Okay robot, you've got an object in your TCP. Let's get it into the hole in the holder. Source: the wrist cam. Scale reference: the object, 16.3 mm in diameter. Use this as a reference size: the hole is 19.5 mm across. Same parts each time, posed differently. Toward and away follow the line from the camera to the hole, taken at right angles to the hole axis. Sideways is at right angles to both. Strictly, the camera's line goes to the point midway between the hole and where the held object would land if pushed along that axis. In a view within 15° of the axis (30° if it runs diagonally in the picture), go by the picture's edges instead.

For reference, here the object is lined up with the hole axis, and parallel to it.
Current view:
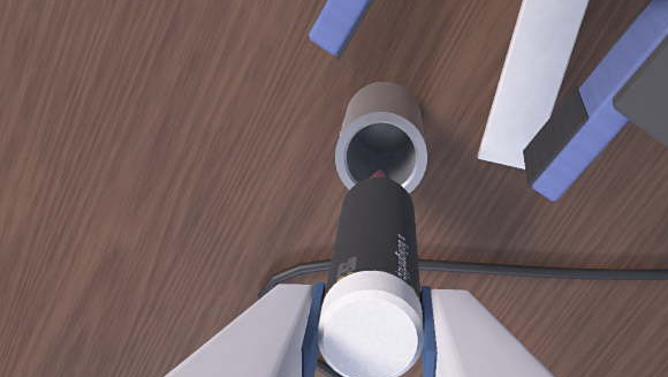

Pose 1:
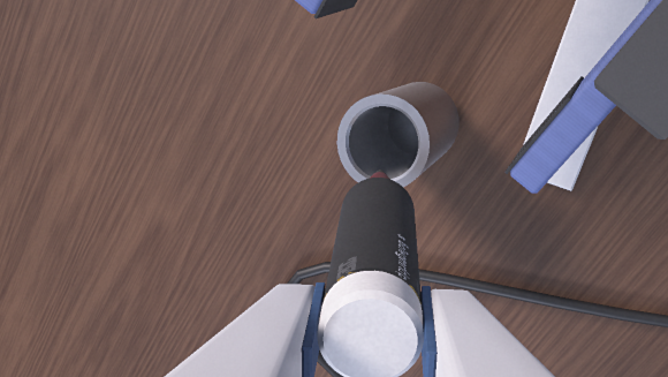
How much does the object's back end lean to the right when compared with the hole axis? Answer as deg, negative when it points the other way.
14
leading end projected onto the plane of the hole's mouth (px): x=387, y=167

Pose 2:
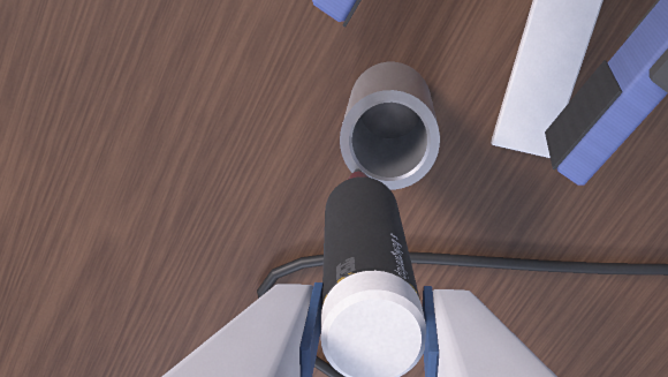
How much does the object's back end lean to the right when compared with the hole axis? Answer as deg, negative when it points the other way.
4
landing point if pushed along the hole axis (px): x=357, y=171

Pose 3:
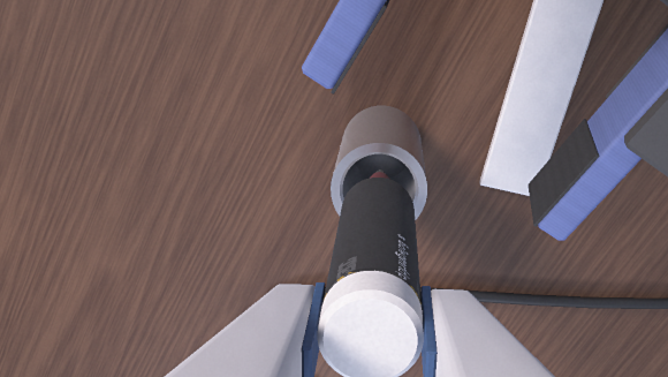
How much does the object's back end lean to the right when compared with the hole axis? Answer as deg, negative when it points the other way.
0
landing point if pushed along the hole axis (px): x=380, y=172

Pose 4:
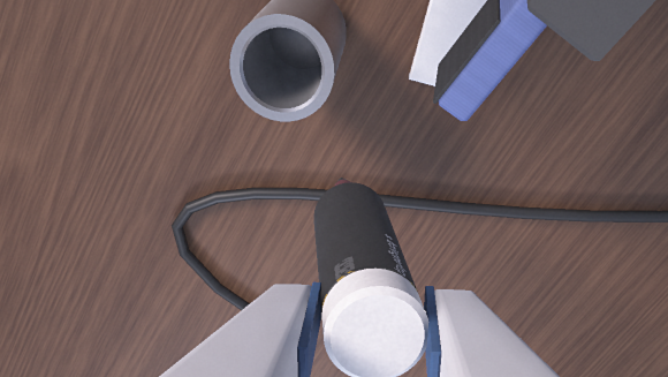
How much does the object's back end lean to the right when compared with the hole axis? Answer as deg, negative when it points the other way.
5
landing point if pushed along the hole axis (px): x=341, y=179

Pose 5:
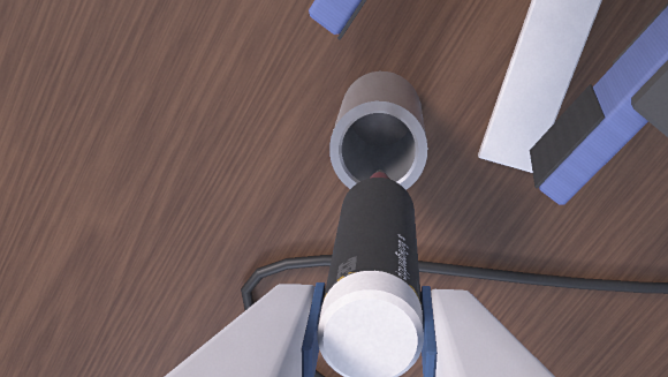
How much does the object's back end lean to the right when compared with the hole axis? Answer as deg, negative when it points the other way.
0
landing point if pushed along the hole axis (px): x=380, y=169

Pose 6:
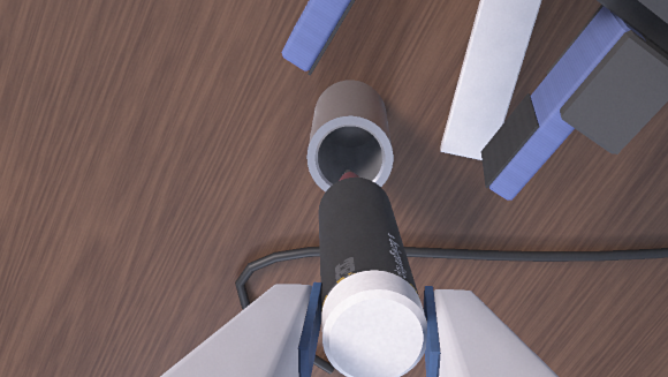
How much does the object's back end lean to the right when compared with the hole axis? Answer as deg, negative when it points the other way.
3
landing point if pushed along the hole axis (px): x=348, y=141

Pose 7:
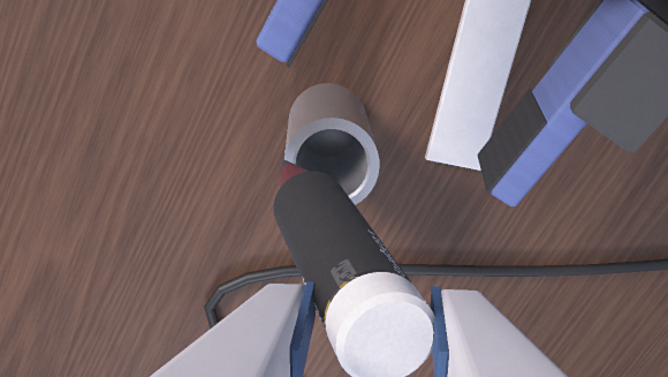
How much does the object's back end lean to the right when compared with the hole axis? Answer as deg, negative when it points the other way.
12
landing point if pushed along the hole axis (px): x=285, y=154
